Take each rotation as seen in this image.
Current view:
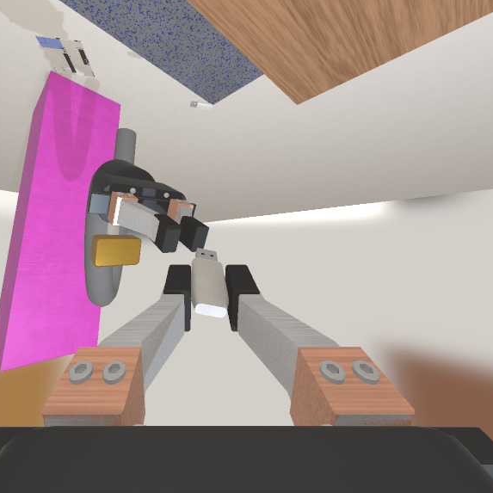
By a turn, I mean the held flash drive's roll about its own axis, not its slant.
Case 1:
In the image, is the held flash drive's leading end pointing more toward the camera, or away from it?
away

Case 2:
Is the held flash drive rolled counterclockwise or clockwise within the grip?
clockwise
